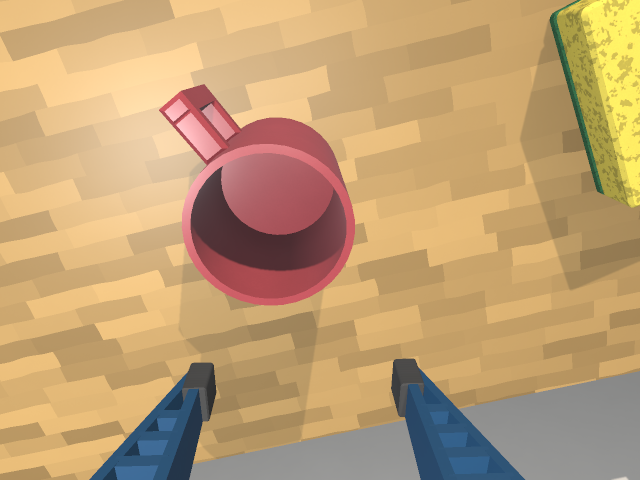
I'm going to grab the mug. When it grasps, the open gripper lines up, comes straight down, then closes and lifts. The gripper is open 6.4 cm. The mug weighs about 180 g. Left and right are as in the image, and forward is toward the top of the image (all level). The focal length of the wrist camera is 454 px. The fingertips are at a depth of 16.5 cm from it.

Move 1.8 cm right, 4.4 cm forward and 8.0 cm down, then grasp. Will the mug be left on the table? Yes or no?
No
